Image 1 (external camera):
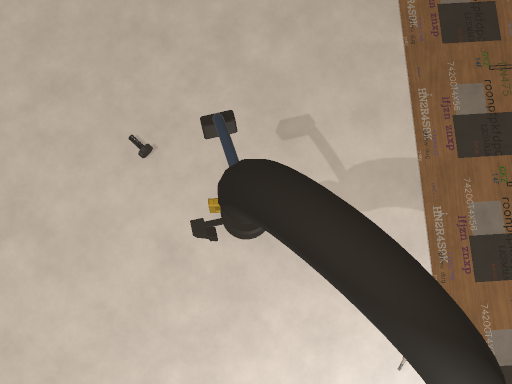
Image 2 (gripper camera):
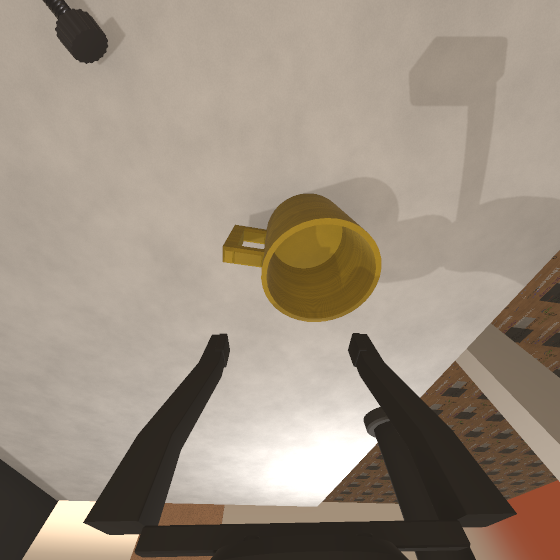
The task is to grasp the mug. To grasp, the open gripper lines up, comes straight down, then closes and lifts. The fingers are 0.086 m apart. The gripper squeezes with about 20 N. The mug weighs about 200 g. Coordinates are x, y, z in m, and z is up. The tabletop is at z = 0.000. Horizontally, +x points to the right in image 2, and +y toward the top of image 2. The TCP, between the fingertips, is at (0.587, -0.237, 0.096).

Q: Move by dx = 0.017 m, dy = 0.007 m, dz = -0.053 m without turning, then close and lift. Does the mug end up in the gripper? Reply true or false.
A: false

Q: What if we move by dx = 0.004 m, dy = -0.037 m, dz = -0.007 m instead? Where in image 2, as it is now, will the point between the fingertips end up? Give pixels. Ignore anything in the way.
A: (292, 365)

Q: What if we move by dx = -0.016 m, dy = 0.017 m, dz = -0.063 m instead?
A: (268, 276)
